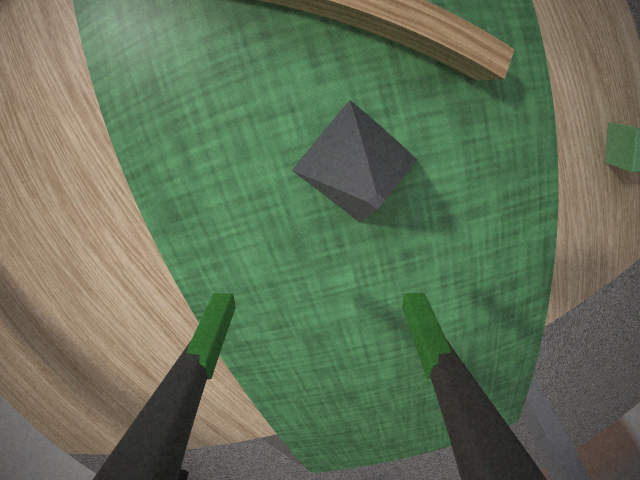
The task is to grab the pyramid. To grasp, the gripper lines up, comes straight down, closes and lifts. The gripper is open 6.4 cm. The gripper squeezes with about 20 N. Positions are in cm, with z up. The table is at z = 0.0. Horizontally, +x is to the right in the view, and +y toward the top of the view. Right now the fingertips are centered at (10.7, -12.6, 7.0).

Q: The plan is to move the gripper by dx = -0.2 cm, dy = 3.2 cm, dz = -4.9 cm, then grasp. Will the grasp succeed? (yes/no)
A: no

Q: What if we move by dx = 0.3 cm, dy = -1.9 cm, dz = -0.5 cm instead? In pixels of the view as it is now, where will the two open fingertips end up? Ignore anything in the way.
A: (251, 330) and (400, 329)

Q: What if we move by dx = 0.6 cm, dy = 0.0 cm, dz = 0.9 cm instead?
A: (244, 315) and (422, 314)
